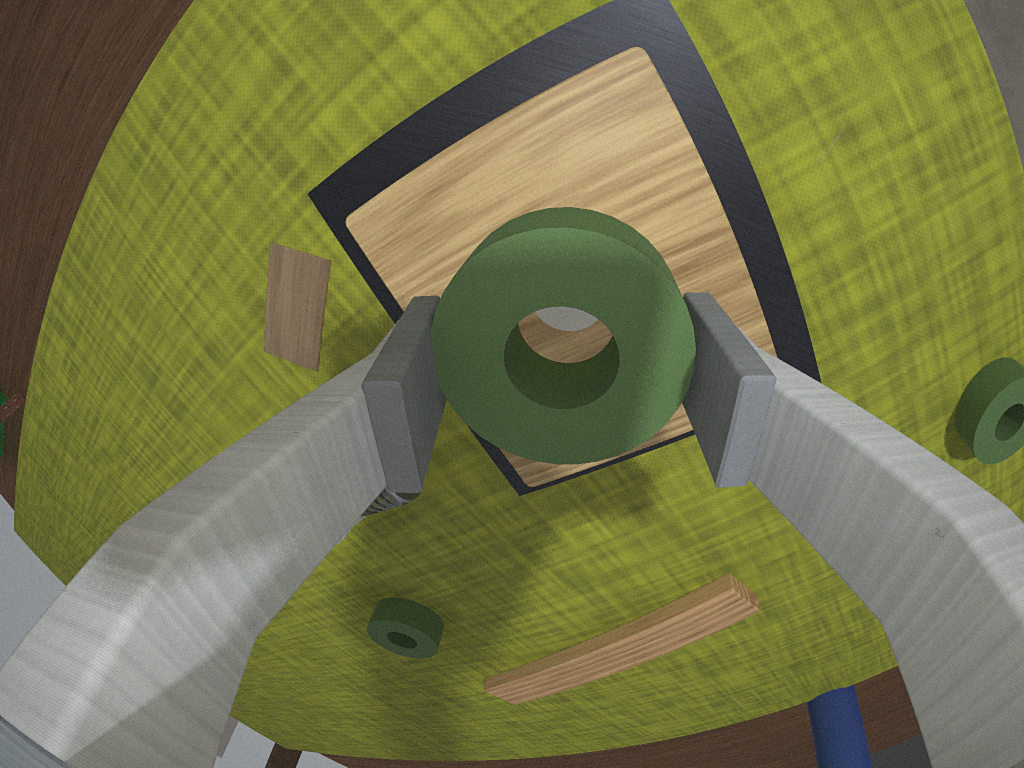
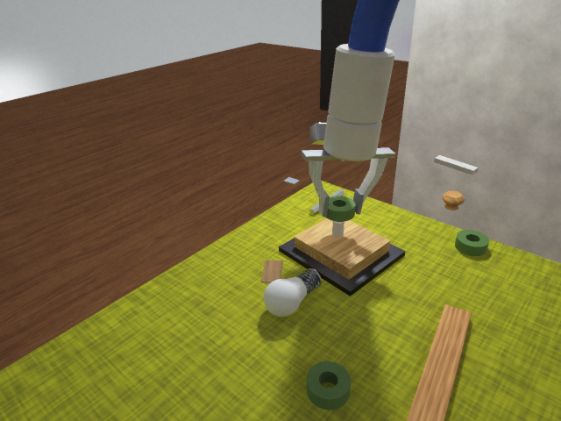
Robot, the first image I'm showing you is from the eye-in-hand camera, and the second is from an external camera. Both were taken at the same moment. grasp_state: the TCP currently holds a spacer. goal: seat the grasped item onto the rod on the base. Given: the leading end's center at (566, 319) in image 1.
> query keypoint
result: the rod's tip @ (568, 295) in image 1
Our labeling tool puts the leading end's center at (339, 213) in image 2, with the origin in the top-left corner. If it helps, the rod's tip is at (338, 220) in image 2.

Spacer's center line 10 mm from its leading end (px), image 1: (563, 343)
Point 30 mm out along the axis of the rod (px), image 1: (558, 365)
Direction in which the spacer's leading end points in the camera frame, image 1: [0.14, -0.51, 0.85]
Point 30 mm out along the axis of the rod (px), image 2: (339, 201)
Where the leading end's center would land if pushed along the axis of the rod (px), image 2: (338, 220)
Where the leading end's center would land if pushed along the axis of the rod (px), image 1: (569, 297)
